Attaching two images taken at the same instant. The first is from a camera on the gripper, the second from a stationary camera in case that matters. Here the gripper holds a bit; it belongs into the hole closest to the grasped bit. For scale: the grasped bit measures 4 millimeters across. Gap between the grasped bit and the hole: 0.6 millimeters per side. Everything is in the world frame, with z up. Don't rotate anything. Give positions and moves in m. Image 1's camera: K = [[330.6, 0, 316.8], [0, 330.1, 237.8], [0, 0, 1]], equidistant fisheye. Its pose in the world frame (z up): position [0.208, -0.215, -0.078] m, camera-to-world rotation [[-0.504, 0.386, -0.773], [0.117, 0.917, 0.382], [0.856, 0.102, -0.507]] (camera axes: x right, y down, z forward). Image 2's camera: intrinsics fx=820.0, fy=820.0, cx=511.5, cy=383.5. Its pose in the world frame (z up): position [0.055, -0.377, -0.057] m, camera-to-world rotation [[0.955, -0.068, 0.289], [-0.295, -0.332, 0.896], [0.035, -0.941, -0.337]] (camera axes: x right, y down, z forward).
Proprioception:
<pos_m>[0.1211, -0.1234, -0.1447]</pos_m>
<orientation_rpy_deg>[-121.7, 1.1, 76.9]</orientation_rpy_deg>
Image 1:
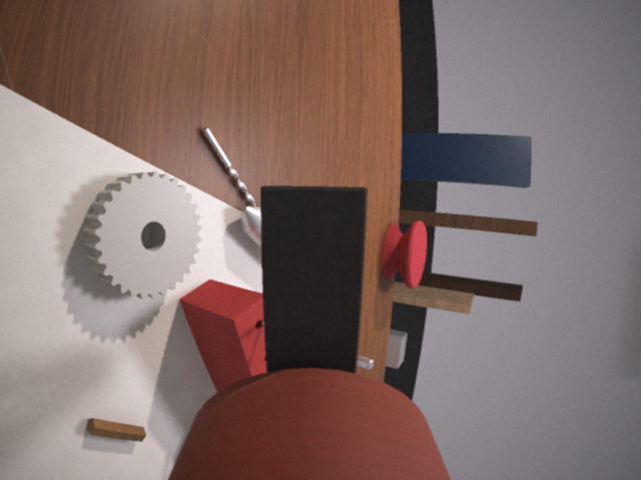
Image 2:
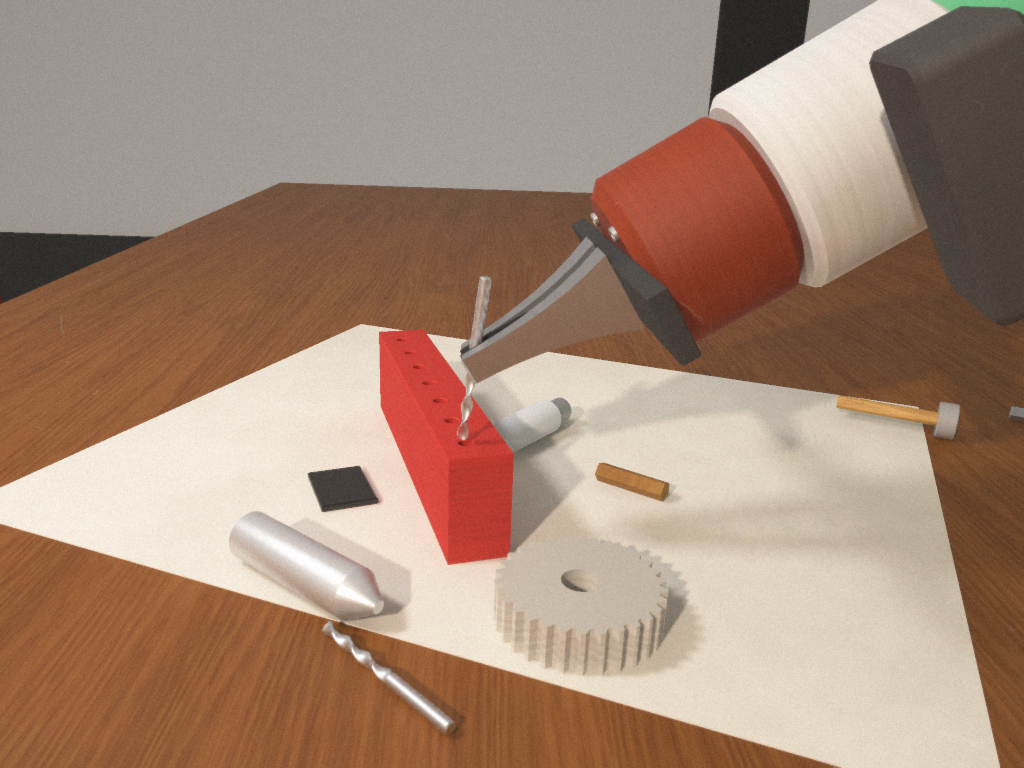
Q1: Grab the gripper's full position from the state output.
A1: [0.1211, -0.1234, -0.1447]
